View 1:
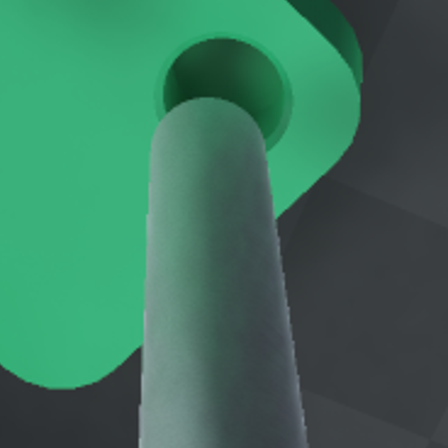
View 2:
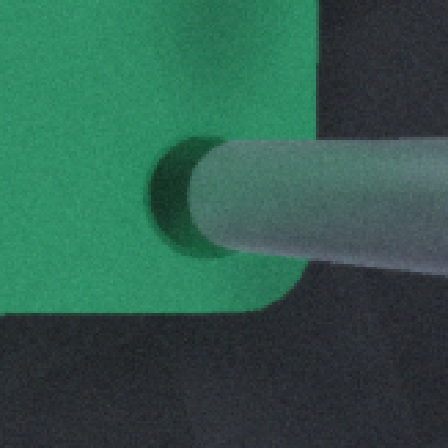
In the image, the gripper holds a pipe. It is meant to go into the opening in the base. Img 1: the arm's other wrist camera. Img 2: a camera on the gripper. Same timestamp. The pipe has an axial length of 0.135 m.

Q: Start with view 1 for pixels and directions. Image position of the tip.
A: (208, 154)

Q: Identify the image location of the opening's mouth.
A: (223, 100)

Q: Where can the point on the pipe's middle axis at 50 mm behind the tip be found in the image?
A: (215, 290)

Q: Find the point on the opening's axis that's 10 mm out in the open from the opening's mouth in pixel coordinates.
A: (217, 128)

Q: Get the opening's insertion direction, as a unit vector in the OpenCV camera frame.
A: [0.00, -0.49, 0.87]

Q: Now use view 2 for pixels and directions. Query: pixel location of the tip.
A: (239, 195)

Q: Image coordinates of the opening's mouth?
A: (207, 193)

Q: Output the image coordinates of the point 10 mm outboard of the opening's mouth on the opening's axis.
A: (226, 195)

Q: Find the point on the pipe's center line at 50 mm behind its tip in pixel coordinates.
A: (426, 206)

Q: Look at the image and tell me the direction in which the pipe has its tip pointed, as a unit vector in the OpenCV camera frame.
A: [-0.40, 0.02, 0.92]

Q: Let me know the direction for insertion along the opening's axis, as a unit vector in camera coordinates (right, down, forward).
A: [-0.28, 0.01, 0.96]

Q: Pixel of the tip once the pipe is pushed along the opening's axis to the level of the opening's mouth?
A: (204, 191)

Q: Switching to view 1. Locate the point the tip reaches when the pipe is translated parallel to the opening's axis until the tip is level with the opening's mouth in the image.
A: (218, 100)

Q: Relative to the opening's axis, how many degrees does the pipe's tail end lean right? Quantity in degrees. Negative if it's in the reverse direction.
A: 3.6

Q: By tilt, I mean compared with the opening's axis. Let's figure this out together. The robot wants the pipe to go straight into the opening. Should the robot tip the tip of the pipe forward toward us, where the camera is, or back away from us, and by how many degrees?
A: Forward toward us, 6.4 degrees.

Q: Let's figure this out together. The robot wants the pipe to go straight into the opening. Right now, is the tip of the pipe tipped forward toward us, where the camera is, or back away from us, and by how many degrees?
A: Back away from us, 6.4 degrees.

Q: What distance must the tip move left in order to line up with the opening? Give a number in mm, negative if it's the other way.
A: -1

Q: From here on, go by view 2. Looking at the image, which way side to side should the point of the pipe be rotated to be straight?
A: Right

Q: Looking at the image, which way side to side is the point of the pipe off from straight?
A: Left
